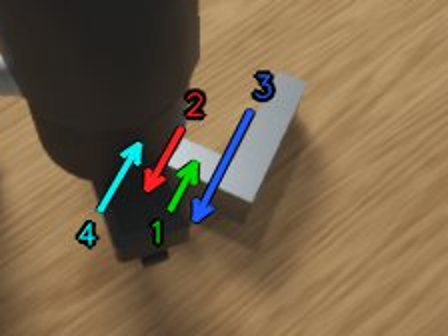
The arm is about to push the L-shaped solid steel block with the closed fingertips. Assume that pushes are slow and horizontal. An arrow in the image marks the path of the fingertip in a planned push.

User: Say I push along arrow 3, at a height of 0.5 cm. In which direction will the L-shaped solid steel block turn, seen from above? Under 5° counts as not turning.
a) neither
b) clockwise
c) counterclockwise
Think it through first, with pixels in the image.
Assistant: The push goes from (250, 112) to (196, 218).
In the image, it goes mostly down.
The center of mass is at (227, 154). Projected to the push's height, it's at (225, 163).
The push's line passes through the center of mass.
Pushing down, through the center of mass, slides it with almost no turn.
Answer: a
